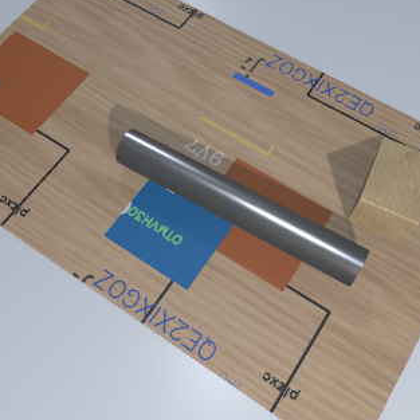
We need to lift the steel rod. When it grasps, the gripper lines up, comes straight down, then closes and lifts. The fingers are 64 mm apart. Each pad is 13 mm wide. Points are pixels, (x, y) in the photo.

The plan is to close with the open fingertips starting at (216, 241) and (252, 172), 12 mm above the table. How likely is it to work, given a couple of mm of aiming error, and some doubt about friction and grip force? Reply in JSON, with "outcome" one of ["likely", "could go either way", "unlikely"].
{"outcome": "likely"}
